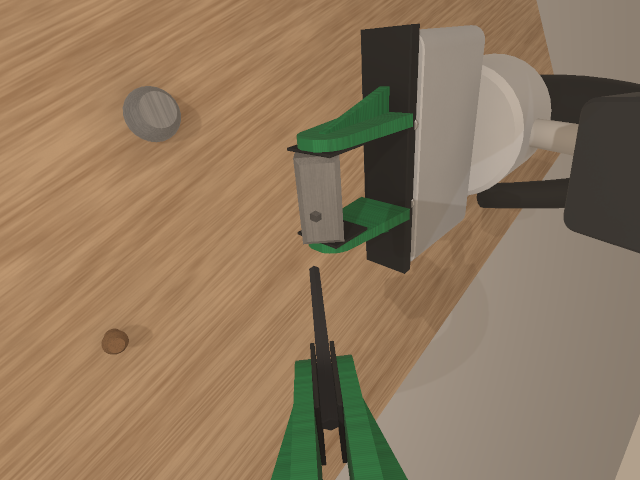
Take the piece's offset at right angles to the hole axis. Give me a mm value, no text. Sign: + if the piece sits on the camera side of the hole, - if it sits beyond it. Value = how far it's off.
-22

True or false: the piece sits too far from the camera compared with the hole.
True

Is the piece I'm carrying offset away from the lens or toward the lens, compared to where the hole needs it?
It's offset away from the lens.

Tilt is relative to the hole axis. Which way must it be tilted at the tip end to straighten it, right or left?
right
